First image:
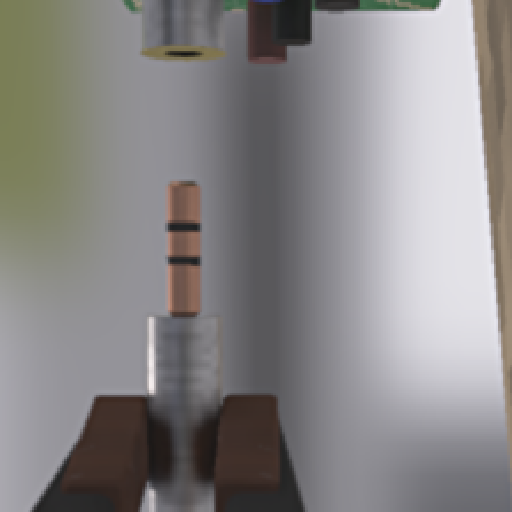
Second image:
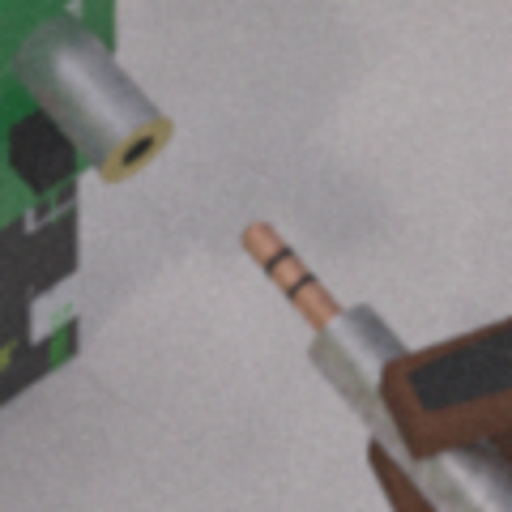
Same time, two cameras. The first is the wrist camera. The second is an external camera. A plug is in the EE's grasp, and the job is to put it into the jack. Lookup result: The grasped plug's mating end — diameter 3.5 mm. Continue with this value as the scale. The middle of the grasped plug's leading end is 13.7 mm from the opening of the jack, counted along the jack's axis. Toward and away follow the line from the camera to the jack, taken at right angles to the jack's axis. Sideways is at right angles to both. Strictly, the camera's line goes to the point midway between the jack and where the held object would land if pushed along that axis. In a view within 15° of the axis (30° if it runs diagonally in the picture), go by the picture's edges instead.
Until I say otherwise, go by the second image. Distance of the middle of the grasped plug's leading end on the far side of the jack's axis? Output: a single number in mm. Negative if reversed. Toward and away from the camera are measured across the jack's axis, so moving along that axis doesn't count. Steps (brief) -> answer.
The second image: tip at (251, 229), jack at (137, 150)
The first image: tip at (183, 181), jack at (183, 53)
Let g be the gap along the axis, d the offset away from the second image's camera, and s the offset to the right in the second image
s ≈ 3.2 mm
In the second image it looks 13.1 mm out along the axis: 0.92 g + 0.38 d = 13.1
In the first image it looks -0.2 mm across the axis (right is positive): 0.91 d - 0.42 s = -0.2
Solving: g = 13.7 mm, d = 1.3 mm
So: 1.3
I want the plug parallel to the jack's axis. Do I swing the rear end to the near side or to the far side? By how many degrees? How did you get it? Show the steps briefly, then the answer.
If it were straight, the plug would be seen about 69° from end-on
It's seen about 68° from end-on
Its rear end leans 69 - 68 = 1° to the near side, so its tip points to the far side
So: far side, 1°
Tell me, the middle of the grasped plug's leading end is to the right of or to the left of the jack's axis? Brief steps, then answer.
Tip at (251, 229), jack at (137, 150)
Gap along the axis ≈ 13.7 mm
Pushed straight in, it lands at (165, 132)
Its miss has a component of 32.7 px right
Scale that way ≈ 10.2 px/mm
Offset = 32.7 / 10.2 = 3.2 mm
So: right
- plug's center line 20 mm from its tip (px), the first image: (184, 373)
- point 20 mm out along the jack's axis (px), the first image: (186, 244)
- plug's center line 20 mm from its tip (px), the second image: (378, 376)
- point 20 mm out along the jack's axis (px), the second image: (263, 294)
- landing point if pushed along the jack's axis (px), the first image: (181, 47)
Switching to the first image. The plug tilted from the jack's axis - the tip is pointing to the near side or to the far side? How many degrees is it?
near side, 1°
